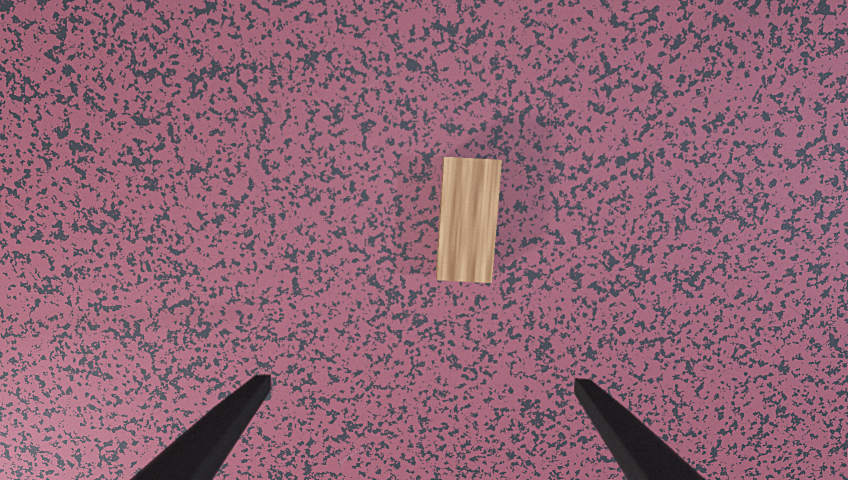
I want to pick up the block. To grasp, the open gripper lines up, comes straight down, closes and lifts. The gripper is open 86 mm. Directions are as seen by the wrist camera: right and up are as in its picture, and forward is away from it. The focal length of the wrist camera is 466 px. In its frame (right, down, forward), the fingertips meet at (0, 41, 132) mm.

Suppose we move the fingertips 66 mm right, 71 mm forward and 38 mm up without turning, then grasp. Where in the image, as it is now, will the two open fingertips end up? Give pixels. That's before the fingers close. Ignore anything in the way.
(474, 244) and (671, 246)

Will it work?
No.

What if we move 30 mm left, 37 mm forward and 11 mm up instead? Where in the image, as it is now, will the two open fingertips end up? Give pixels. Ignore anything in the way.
(221, 320) and (458, 323)

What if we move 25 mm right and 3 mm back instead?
(356, 384) and (666, 388)

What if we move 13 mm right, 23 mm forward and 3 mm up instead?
(332, 349) and (589, 353)

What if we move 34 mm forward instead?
(302, 353) and (543, 356)
